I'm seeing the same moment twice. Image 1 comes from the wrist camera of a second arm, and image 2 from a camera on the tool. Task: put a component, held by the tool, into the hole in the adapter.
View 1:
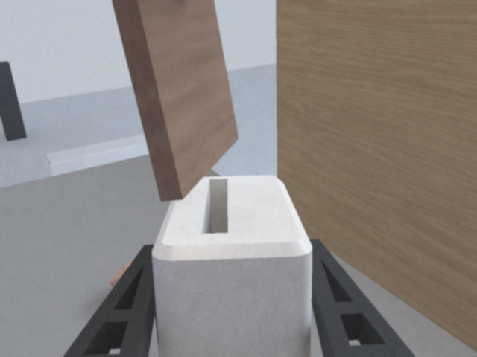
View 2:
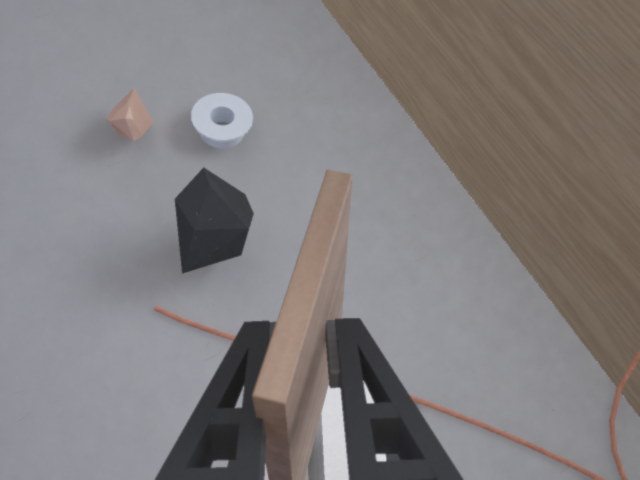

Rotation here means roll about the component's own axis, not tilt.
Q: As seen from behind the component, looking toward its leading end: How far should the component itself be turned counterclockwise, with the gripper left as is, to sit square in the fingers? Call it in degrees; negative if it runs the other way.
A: 16.4
